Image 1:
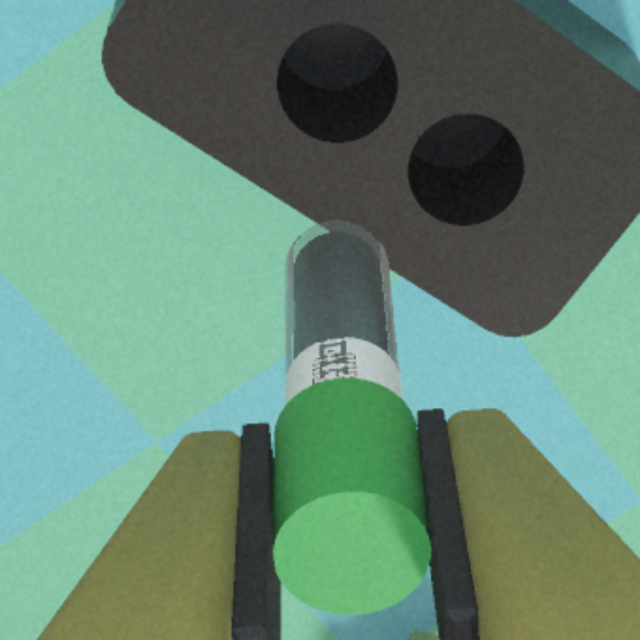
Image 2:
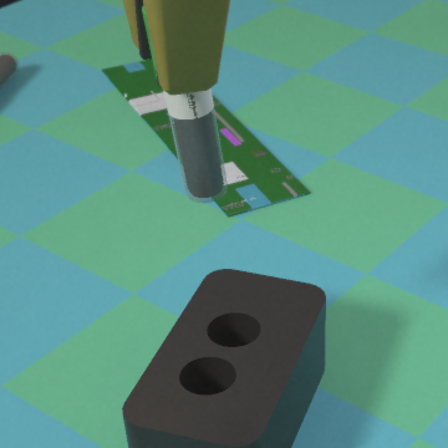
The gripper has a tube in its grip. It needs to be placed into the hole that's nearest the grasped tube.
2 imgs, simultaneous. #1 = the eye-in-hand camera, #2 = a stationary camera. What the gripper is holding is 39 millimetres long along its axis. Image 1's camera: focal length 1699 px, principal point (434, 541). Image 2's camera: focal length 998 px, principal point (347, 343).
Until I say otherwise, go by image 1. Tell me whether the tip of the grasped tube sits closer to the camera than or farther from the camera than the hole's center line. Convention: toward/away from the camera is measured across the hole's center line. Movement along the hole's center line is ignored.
farther

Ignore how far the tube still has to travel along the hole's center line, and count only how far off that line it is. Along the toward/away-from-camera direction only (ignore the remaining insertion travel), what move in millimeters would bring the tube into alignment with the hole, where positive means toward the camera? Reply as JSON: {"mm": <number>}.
{"mm": 3.4}

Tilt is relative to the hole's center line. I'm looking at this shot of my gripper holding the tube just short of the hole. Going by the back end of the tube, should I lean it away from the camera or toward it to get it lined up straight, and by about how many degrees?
Toward the camera, 5°
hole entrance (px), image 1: (337, 84)
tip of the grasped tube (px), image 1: (336, 262)
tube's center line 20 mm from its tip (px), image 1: (343, 396)
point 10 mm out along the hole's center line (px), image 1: (340, 117)
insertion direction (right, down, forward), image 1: [-0.07, -0.54, 0.84]
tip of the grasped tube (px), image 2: (207, 192)
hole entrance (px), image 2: (233, 329)
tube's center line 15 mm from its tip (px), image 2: (194, 125)
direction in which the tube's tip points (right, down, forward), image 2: [0.07, 0.74, 0.67]
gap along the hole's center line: 35.9 mm
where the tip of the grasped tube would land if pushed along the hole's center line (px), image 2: (217, 329)
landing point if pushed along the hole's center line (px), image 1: (327, 118)

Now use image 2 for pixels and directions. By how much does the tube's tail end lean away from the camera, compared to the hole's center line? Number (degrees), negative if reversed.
-1
